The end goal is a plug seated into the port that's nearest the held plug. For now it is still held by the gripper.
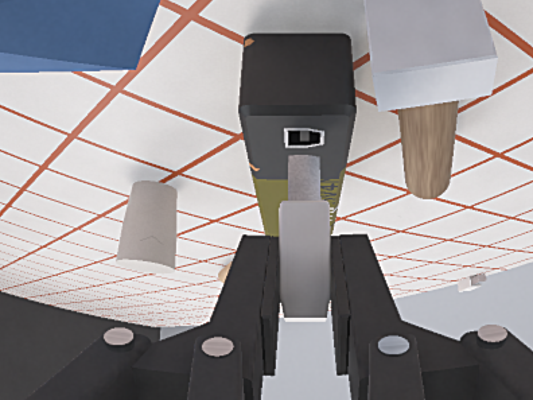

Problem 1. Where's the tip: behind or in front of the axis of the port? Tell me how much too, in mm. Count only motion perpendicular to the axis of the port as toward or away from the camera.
0.1 mm in front
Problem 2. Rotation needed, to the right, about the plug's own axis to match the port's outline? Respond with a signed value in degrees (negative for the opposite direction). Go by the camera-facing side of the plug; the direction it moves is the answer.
1
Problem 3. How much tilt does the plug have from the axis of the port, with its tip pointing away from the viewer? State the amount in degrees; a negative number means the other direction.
0
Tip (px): (304, 161)
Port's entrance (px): (304, 138)
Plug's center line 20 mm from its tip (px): (304, 240)
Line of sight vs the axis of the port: 63°
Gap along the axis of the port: 6.3 mm
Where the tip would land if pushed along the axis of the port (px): (303, 138)
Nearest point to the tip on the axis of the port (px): (304, 161)
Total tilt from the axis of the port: 0°
